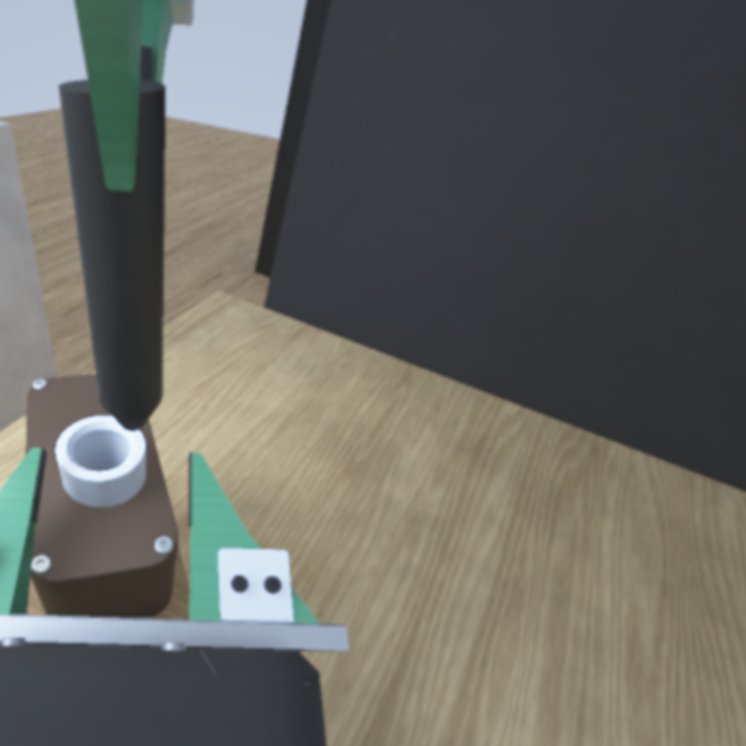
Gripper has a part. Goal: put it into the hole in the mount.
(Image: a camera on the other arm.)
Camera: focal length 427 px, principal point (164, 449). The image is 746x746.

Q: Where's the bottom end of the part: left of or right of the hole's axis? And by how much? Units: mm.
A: right, 10.1 mm
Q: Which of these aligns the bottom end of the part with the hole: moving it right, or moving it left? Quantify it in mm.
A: left, 10.1 mm
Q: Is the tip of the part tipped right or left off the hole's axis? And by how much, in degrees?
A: right, 1 deg
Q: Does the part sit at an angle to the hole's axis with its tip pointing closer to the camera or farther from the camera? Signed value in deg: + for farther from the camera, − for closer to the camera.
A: 0
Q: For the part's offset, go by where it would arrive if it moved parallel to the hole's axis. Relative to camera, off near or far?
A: Near
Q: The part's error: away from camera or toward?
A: Toward the camera.
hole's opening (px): (101, 445)
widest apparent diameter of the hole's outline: 60 px
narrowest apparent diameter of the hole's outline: 42 px
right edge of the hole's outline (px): (130, 443)
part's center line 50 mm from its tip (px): (122, 254)
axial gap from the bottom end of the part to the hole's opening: 11.3 mm
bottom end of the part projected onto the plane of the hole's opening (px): (133, 449)
